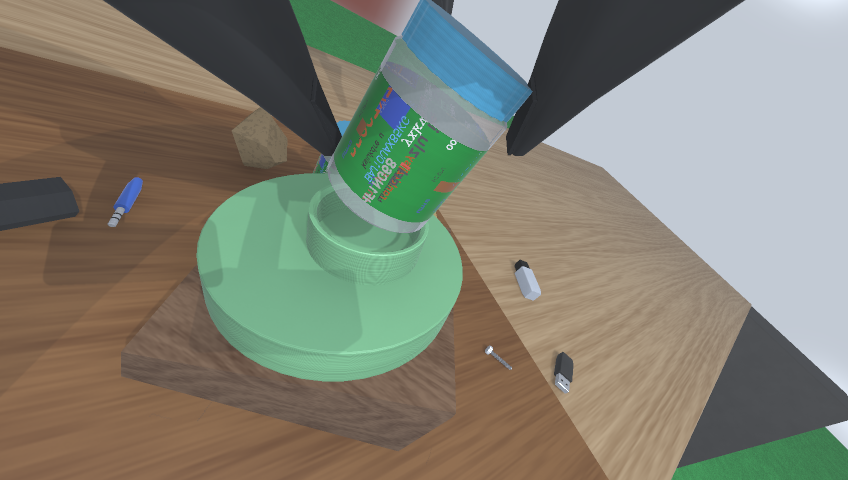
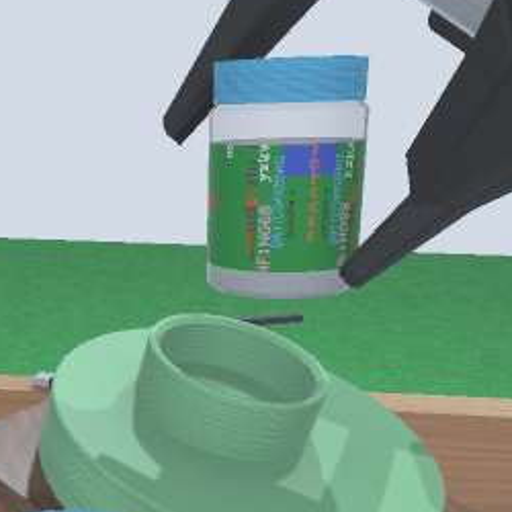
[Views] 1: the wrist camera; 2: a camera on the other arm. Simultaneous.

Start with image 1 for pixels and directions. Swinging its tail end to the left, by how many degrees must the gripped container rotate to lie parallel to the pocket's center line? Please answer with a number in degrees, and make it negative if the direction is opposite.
18
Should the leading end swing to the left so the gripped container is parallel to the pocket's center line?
No
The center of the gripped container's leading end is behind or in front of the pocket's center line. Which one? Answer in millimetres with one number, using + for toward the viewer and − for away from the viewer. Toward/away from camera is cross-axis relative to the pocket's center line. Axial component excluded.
15.6
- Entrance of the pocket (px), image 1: [371, 213]
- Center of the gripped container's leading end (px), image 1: [378, 193]
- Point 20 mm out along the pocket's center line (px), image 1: [379, 180]
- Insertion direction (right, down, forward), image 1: [-0.28, 0.74, 0.61]
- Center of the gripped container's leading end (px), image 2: [279, 284]
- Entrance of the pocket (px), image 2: [239, 355]
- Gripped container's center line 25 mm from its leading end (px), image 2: [283, 207]
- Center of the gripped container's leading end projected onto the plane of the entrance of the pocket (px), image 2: [258, 343]
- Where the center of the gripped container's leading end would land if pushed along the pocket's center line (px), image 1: [369, 232]
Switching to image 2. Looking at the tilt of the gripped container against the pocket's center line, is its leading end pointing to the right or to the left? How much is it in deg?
17° right
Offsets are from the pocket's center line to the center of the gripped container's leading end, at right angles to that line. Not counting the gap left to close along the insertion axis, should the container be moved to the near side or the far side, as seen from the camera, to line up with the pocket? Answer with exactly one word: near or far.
near
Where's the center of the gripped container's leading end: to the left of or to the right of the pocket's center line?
Right
